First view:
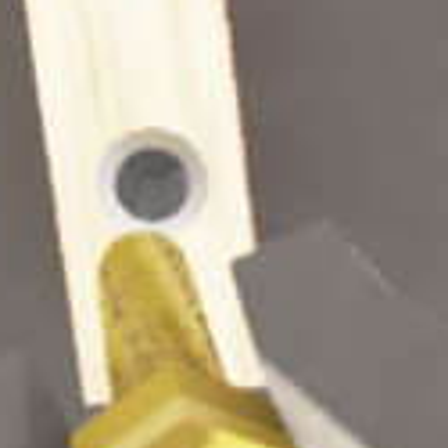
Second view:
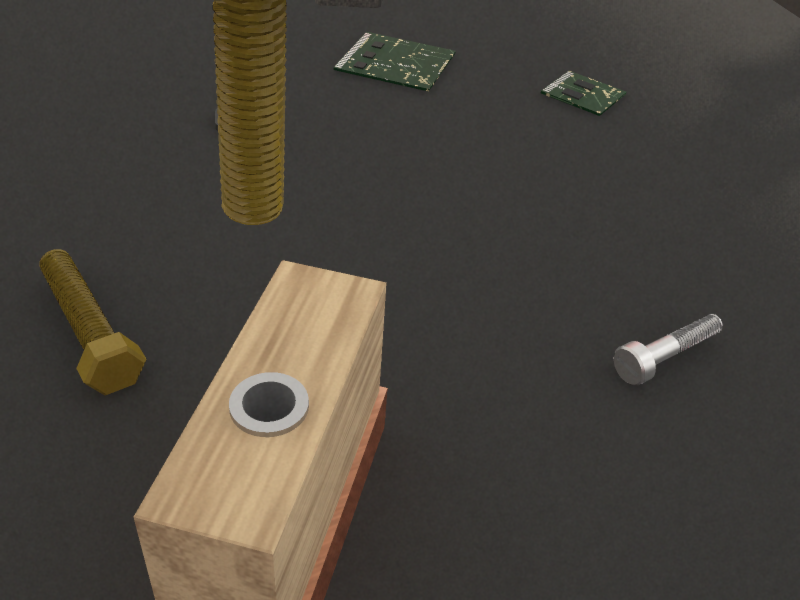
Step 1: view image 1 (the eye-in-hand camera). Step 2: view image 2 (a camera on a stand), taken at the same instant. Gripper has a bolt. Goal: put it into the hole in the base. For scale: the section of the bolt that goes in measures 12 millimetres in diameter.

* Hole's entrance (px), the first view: [151, 185]
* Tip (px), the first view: [142, 272]
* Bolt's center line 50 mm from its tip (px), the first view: [178, 435]
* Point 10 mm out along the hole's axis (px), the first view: [151, 197]
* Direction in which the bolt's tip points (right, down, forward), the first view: [0.02, -0.26, 0.97]
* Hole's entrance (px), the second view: [269, 401]
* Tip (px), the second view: [252, 206]
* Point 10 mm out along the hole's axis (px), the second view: [267, 372]
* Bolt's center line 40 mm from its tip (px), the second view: [249, 17]
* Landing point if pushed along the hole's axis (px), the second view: [266, 401]
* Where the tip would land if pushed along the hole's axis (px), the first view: [147, 187]

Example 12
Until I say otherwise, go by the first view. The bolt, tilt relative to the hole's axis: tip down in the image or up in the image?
Up

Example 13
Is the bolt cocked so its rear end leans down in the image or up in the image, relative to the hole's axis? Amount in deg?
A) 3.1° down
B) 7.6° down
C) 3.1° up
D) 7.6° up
A

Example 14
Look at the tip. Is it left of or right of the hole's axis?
Left

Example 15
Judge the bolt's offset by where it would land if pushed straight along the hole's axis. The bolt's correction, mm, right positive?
0.7 mm

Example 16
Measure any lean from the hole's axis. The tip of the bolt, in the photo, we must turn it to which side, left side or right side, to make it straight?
right

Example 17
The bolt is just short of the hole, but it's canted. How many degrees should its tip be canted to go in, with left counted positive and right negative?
-4.7°

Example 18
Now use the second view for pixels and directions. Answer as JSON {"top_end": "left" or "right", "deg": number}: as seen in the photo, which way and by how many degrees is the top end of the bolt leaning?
{"top_end": "right", "deg": 2.3}

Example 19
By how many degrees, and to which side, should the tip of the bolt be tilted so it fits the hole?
2.3° to the right
